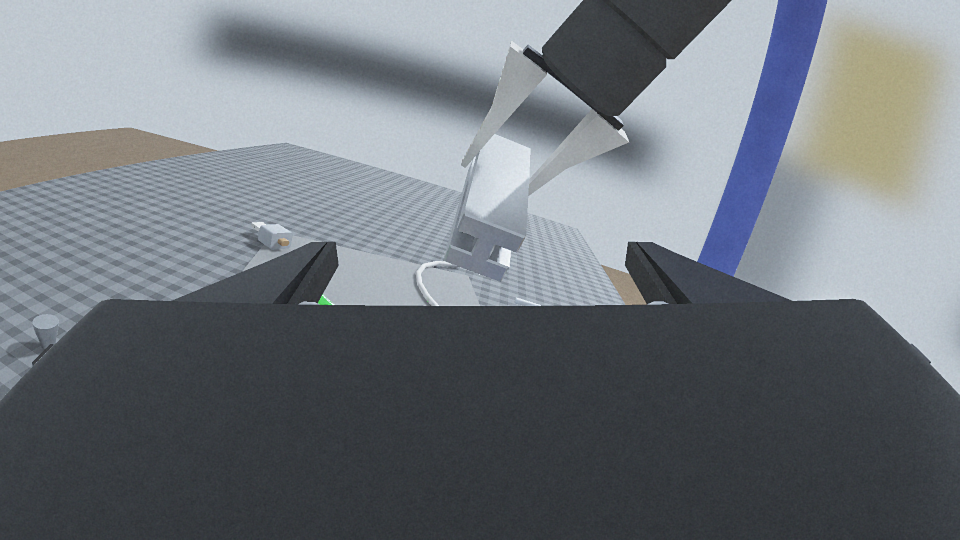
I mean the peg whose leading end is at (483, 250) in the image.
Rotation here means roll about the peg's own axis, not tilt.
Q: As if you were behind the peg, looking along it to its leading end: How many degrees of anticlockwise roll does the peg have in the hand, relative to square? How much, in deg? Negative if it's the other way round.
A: -15

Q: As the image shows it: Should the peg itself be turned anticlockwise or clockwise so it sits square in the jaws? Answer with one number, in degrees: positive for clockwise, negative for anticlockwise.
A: 15

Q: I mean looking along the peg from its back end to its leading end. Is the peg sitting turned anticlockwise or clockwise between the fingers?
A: Clockwise
